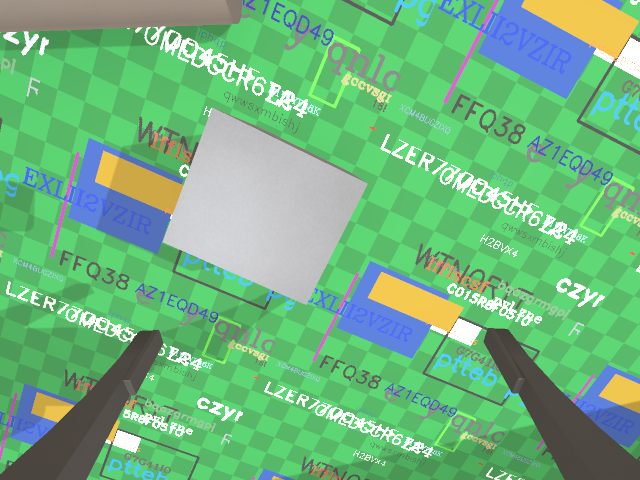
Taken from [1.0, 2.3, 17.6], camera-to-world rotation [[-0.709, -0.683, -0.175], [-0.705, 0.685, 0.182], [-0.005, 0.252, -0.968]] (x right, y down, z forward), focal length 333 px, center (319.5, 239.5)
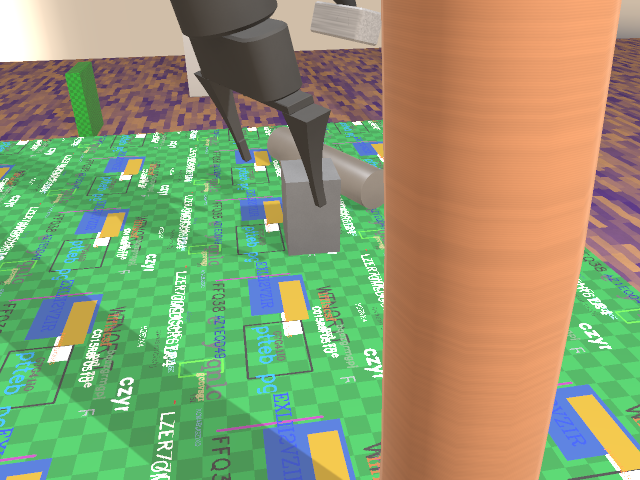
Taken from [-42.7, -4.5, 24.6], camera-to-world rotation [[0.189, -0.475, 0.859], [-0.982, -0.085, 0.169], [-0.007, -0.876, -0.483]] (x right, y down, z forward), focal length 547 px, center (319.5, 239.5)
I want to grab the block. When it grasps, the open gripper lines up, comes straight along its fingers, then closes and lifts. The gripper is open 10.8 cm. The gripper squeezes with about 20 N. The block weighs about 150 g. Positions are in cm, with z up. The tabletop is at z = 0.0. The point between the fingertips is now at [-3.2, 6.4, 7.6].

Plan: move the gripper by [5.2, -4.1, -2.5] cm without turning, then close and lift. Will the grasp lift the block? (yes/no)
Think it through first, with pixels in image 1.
Open fingertips: [150, 134] and [451, 131]
Their height above the table: 5.1 cm
Way in: clear.
The fingers overlap it by 2.0 cm from their tips.
They meet a corner or a slope.
That's too steep for friction to hold.
Answer: no
